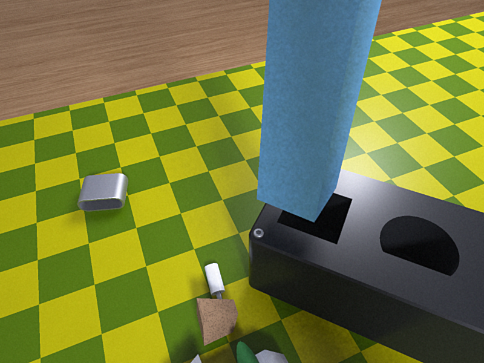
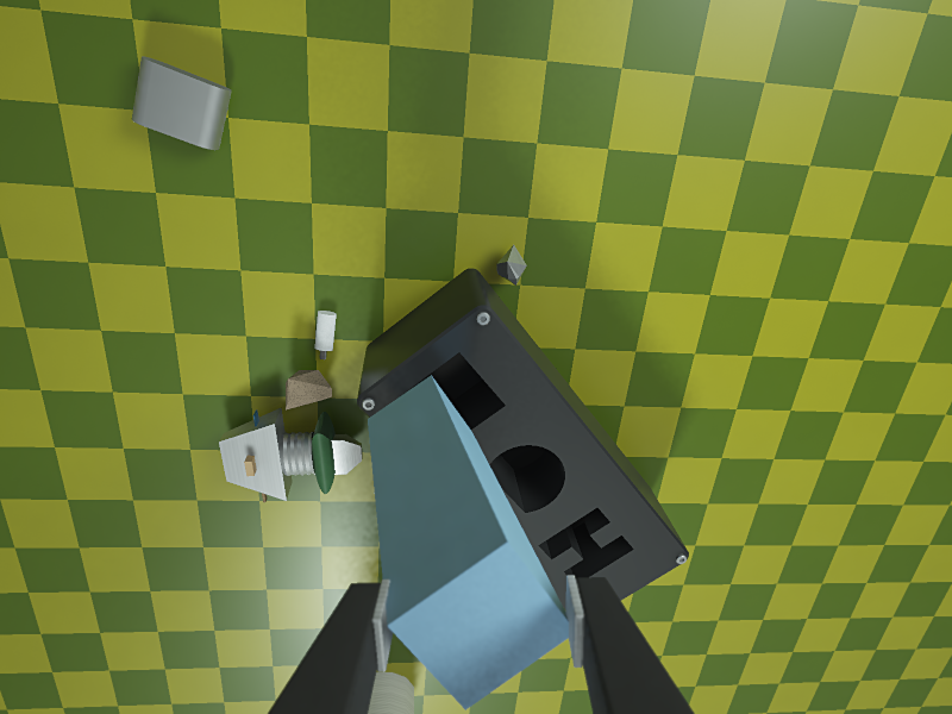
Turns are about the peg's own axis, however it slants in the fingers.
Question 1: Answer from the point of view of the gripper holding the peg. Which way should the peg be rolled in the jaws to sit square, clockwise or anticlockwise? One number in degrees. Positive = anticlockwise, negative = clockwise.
-31
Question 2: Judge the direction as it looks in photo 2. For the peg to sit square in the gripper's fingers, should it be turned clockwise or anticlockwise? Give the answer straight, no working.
clockwise
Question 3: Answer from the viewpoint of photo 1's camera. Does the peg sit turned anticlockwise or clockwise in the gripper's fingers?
anticlockwise
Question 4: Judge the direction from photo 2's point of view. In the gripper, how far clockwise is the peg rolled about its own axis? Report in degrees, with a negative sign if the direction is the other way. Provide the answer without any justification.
-31
